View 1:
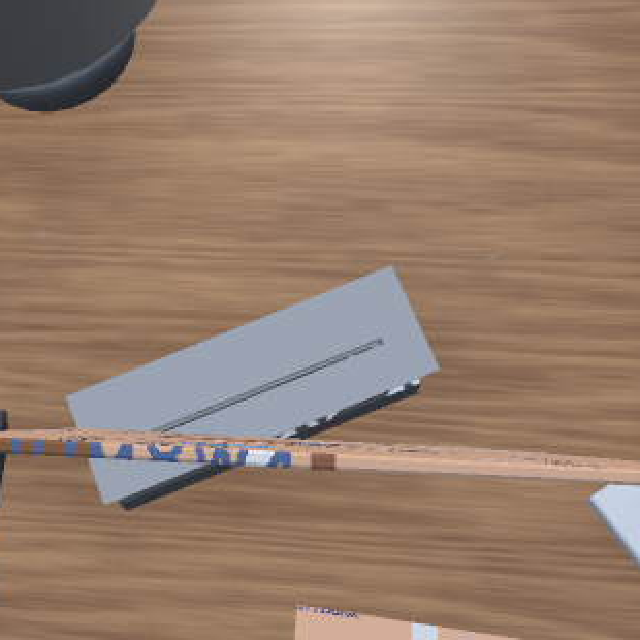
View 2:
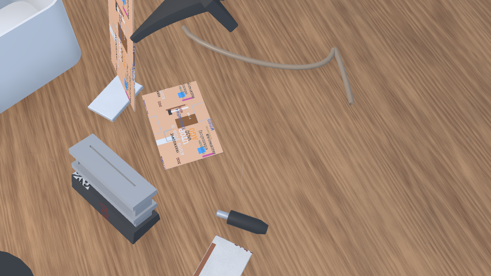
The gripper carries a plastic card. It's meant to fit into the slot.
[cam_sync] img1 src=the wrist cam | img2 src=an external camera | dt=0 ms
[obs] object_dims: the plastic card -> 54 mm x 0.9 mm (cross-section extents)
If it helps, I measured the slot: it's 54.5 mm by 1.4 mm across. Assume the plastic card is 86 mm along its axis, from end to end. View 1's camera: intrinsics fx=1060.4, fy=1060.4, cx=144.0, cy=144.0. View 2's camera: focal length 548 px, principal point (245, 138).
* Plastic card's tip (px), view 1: (278, 441)
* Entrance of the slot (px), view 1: (265, 388)
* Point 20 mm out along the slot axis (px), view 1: (267, 381)
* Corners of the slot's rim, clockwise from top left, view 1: (149, 431), (377, 339), (379, 345), (152, 437)
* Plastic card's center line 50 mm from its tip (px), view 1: (320, 450)
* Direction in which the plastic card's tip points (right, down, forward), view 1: [0.04, 0.25, 0.97]
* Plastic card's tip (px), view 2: (122, 85)
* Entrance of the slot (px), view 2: (112, 165)
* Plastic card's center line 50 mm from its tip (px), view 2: (120, 23)
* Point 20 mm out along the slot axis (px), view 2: (110, 149)
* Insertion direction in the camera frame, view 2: [-0.13, 0.64, 0.75]
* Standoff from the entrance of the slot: 84.1 mm
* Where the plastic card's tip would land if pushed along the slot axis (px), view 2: (127, 161)
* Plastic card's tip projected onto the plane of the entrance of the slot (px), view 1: (265, 447)
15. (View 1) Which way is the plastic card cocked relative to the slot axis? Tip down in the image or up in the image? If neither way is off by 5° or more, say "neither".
neither
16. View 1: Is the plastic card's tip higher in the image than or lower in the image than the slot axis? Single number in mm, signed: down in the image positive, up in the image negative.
12.2
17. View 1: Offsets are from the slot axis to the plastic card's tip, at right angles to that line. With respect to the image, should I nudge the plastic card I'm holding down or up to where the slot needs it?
up
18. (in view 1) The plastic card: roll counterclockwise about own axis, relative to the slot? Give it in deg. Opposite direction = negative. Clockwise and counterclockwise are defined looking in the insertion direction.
-23.9
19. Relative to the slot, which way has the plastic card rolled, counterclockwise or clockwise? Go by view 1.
Clockwise
